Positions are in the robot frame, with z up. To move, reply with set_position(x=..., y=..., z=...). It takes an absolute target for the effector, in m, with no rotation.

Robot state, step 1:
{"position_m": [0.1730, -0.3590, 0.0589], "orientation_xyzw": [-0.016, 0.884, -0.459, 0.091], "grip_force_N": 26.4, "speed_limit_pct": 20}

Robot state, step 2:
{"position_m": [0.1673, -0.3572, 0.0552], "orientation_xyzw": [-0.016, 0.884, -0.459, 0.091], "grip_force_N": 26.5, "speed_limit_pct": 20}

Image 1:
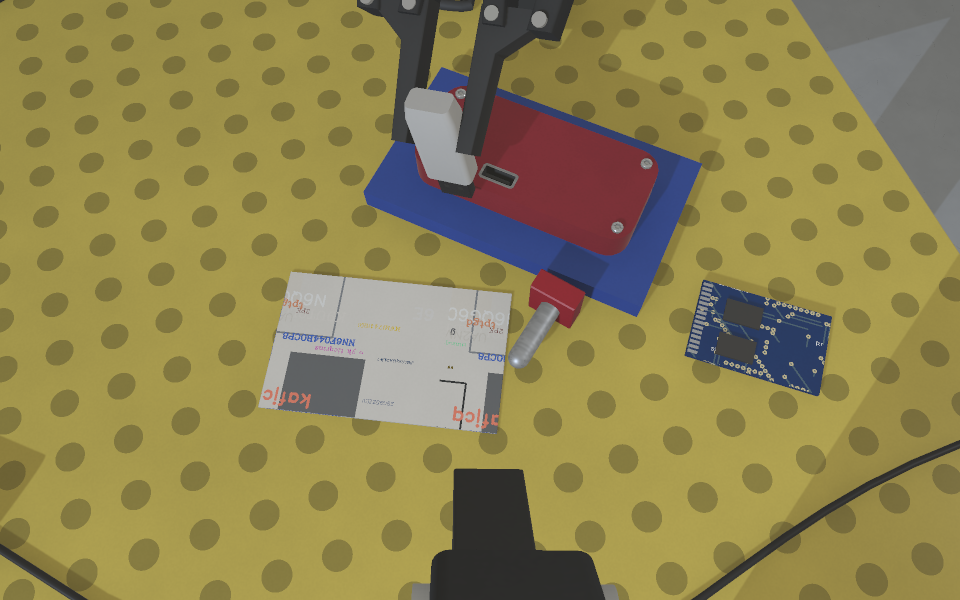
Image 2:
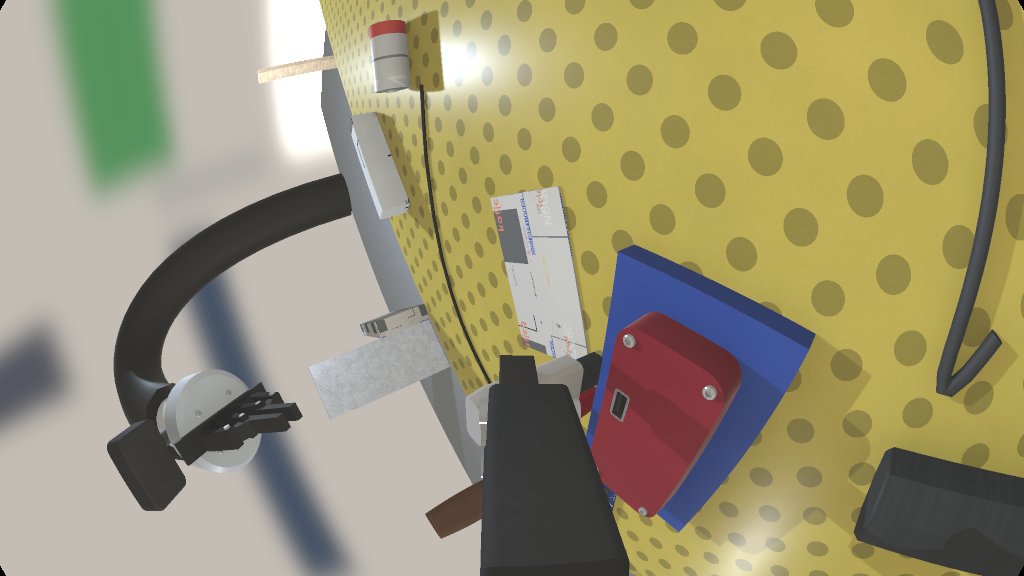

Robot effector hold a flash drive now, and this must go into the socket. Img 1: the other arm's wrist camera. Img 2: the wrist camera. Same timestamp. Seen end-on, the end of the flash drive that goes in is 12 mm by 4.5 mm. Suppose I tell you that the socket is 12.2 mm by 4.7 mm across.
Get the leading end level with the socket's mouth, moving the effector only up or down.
set_position(x=0.1673, y=-0.3572, z=0.0542)

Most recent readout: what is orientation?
[-0.016, 0.884, -0.459, 0.091]

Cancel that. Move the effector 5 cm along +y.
set_position(x=0.1673, y=-0.3072, z=0.0552)
